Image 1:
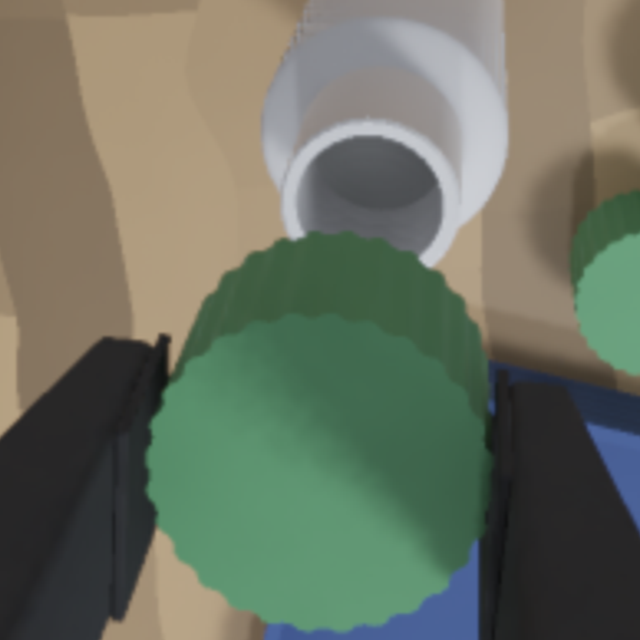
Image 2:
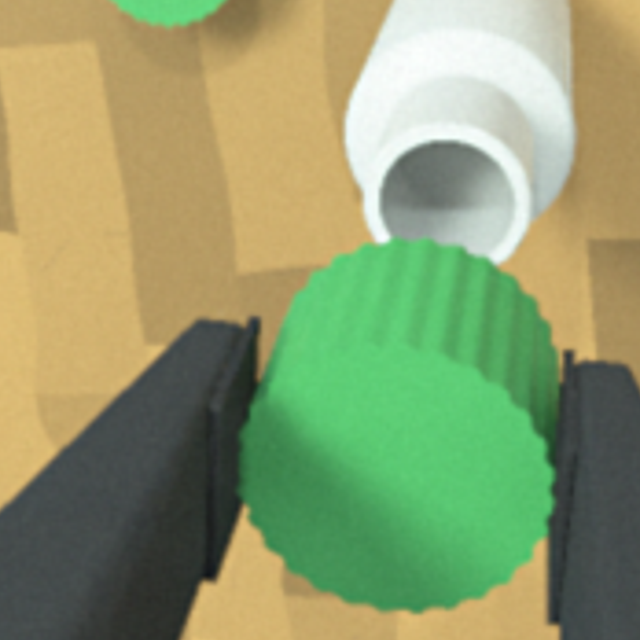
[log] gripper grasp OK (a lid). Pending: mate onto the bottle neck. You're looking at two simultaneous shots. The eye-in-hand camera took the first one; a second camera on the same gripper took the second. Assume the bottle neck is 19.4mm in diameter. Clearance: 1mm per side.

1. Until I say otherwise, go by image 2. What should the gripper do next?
Tilt the lid's back end 4 degrees toward the viewer, pivoting on its leading end. Then push it straight on.
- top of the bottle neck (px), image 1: (369, 205)
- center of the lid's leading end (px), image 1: (335, 374)
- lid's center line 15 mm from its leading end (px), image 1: (320, 459)
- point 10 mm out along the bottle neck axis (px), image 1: (362, 242)
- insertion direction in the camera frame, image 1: [0.11, -0.30, 0.95]
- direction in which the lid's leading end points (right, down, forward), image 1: [0.09, -0.24, 0.97]
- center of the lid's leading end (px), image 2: (417, 363)
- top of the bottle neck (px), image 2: (446, 204)
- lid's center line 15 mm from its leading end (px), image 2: (396, 463)
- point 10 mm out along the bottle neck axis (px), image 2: (440, 238)
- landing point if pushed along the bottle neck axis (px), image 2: (447, 204)
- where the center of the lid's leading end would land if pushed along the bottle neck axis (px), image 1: (368, 205)
